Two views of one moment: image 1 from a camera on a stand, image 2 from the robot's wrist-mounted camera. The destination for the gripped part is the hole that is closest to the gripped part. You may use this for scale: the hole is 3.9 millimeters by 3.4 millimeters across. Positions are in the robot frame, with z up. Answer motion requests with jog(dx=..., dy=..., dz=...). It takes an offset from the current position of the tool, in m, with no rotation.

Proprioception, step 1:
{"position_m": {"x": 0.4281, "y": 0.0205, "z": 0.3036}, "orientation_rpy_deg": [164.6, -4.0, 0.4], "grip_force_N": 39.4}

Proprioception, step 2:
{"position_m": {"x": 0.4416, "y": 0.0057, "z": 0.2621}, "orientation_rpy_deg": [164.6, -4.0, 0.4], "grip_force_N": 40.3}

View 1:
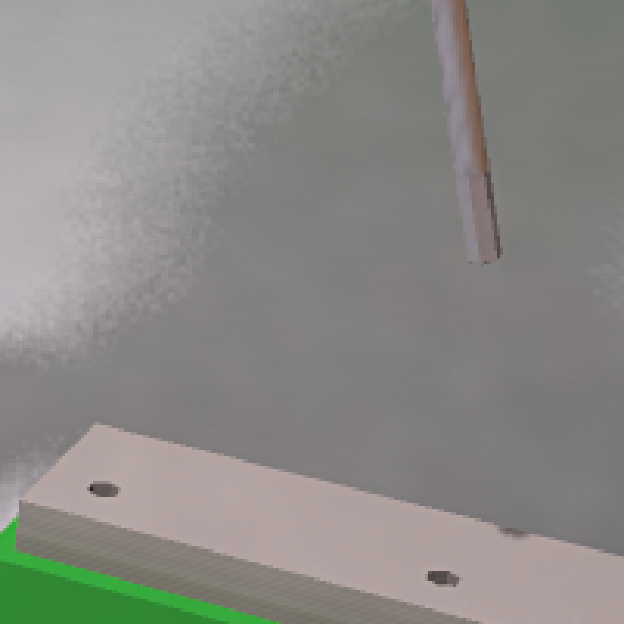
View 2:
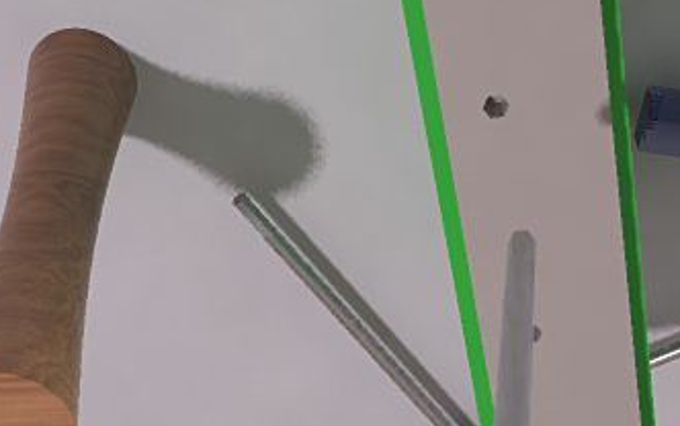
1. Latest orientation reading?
[164.6, -4.0, 0.4]
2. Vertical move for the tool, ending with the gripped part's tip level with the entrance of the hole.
jog(dx=0.0000, dy=0.0000, dz=-0.0373)
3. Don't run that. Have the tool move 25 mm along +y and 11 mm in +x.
jog(dx=0.0110, dy=0.0250, dz=0.0000)
